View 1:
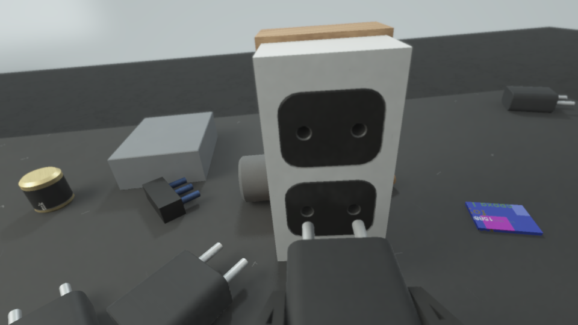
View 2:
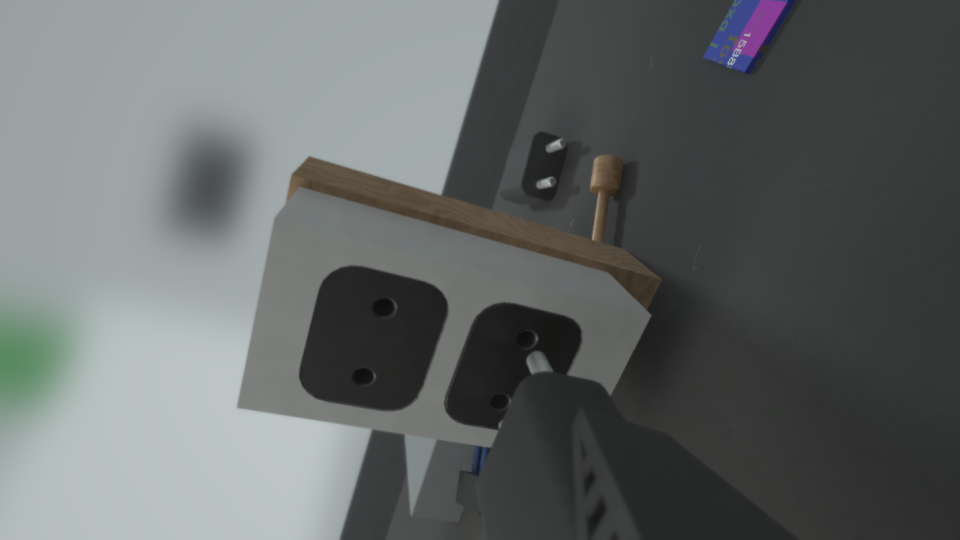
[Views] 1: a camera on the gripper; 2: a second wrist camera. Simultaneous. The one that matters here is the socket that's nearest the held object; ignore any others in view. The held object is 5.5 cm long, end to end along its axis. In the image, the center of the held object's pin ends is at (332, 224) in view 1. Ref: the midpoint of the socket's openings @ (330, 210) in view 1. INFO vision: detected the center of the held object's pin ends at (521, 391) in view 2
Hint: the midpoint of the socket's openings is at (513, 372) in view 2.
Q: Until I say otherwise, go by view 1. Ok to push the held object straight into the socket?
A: Yes. It's lined up and straight, so slide it straight in.
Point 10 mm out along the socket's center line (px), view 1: (333, 227)
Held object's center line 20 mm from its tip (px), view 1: (339, 266)
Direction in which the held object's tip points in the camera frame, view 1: [0.02, -0.51, 0.86]
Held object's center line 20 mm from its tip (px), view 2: (544, 454)
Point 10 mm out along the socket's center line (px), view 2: (522, 397)
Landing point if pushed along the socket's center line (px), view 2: (513, 372)
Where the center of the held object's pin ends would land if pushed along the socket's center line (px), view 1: (330, 210)
